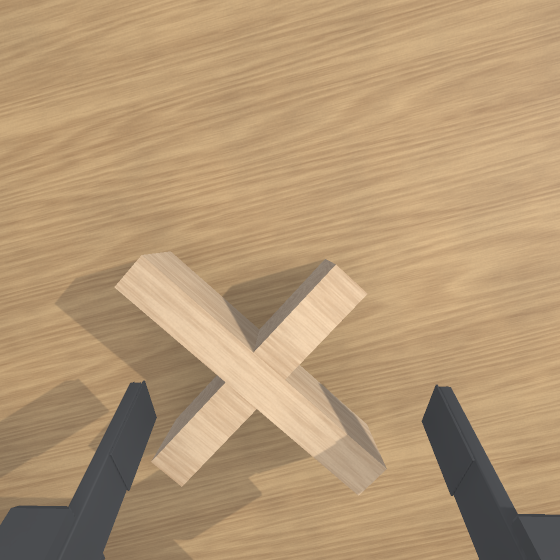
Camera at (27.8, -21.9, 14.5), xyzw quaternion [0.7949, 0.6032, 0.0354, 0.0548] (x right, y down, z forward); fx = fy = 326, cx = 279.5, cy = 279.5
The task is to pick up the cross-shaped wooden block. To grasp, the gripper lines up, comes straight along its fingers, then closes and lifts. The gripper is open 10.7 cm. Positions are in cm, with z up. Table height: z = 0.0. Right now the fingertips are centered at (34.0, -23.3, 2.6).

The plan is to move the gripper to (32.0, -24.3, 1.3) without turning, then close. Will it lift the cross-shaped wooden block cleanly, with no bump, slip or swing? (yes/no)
yes
